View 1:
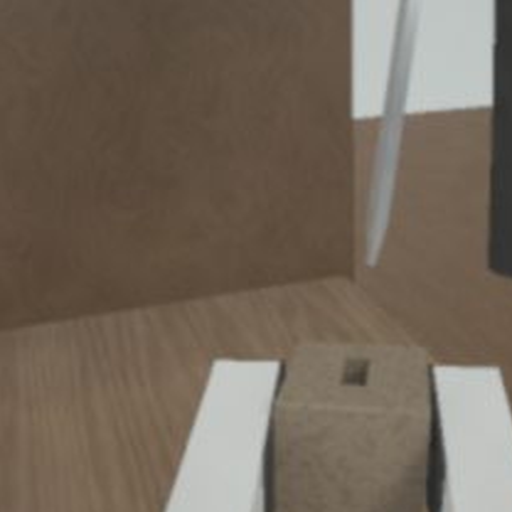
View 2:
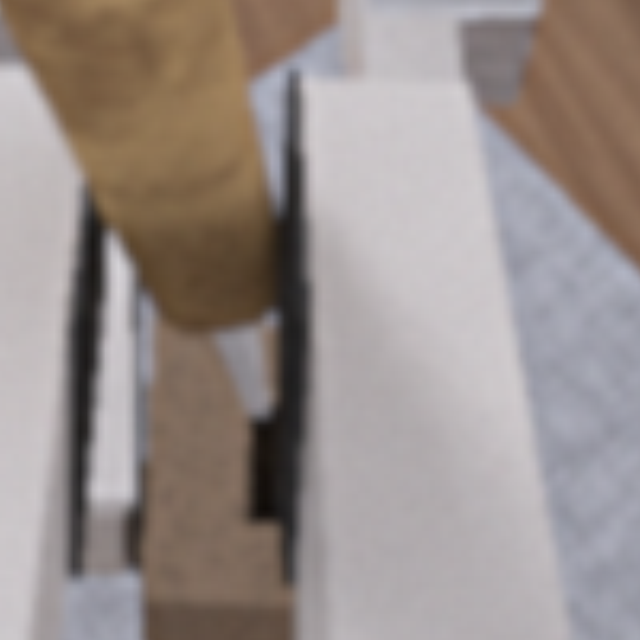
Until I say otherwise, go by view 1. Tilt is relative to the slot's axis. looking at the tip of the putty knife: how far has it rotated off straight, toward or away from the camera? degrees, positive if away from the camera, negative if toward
-5°
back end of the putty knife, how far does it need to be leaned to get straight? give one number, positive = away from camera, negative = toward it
-5°
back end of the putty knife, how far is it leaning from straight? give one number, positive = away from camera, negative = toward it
+5°
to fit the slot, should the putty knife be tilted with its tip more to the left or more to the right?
right
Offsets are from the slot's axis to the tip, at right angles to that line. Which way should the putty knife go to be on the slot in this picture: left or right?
left
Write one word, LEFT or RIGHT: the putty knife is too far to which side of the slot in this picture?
RIGHT
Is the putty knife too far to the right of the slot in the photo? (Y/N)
Y
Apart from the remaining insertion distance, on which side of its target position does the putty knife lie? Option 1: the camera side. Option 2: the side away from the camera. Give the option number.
1
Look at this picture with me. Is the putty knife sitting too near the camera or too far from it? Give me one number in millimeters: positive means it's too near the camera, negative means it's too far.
+4.0 mm
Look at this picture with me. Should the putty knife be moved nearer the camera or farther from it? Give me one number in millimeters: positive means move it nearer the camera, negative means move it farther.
-4.0 mm
